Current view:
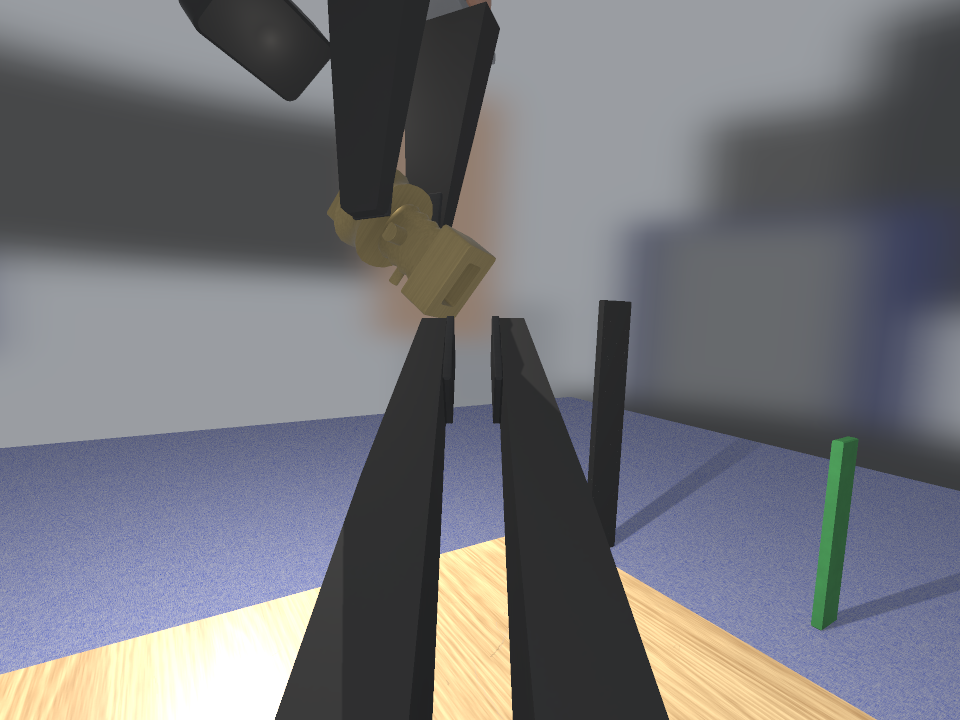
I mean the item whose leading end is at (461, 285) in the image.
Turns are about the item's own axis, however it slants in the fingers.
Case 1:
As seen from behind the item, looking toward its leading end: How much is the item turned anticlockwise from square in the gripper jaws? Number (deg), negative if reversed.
-6

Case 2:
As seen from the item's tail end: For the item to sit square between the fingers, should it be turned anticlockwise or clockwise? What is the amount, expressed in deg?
6° anticlockwise

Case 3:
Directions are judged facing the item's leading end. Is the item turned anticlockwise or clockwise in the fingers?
anticlockwise

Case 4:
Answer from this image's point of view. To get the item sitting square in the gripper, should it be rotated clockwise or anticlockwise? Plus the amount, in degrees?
6° clockwise
